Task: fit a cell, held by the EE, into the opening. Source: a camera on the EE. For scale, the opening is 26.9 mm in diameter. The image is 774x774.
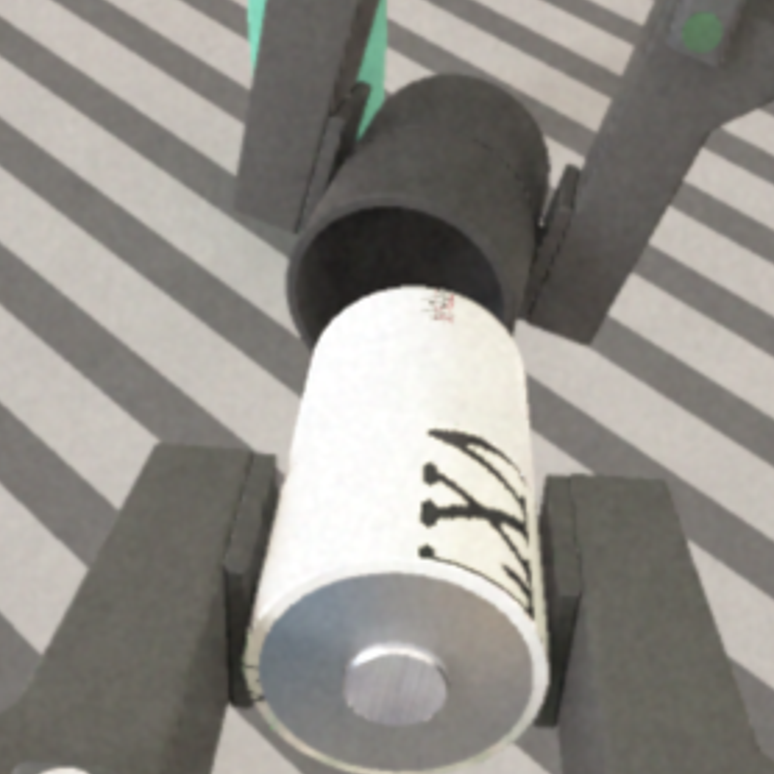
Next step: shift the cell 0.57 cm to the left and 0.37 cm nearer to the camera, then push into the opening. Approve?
Not yet. Tilt the cell's back end 7° to the left and 7° further from the camera, pivoting on its tip. Then make that move, and push it straight in.
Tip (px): (417, 384)
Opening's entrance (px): (398, 305)
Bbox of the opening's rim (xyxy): [295, 206, 503, 394]
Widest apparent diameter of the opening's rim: 214 px
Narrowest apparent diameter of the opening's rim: 181 px
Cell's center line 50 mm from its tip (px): (396, 679)
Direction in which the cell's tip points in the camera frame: [0.02, -0.57, 0.82]
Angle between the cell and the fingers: 0°
